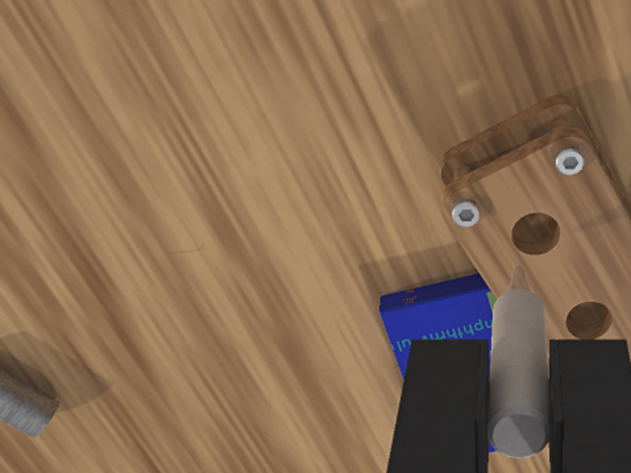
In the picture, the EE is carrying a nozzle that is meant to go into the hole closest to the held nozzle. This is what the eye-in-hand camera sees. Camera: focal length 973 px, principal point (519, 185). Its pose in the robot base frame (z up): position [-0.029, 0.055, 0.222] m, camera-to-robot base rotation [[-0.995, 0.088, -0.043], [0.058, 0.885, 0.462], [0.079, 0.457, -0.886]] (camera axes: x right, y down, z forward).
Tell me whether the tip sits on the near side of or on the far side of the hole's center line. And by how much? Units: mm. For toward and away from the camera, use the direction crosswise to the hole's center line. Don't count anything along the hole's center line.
Far side, 3.4 mm

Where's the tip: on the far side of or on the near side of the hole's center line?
Far side

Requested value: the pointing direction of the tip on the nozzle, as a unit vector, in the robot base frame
[-0.07, 0.08, -0.99]

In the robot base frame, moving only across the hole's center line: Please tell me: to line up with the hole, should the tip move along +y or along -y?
-y

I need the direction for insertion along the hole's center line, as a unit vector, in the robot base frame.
[0.00, 0.00, -1.00]

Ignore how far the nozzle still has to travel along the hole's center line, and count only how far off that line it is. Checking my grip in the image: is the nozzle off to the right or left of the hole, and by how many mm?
Left, 5.2 mm

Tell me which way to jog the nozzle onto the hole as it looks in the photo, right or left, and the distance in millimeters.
Right, 5.2 millimeters

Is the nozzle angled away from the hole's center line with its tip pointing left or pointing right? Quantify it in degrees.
Right, 4 degrees

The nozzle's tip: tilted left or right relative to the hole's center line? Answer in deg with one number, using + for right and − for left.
4

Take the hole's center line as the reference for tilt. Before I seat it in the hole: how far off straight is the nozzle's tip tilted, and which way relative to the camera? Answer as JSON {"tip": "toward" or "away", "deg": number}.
{"tip": "away", "deg": 5}

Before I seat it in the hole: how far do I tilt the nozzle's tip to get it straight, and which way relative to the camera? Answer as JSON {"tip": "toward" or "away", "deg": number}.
{"tip": "toward", "deg": 5}

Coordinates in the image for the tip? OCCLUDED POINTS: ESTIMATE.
(519, 268)

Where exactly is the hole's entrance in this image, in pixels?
(536, 234)

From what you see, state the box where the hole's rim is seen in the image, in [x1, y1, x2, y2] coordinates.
[511, 212, 560, 255]

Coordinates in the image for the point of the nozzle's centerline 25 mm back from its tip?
(519, 324)

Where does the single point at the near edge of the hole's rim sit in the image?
(532, 213)

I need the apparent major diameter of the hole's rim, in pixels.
49 px

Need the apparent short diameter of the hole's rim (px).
42 px

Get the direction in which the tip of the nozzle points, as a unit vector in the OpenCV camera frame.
[0.00, -0.39, 0.92]

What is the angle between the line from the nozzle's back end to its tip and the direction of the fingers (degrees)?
0 degrees

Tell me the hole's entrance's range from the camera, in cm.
22.9 cm

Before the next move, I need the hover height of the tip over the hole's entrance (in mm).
8.0 mm

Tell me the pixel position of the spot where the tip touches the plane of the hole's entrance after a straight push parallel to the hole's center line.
(516, 250)

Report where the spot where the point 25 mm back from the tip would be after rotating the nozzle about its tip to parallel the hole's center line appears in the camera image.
(528, 332)
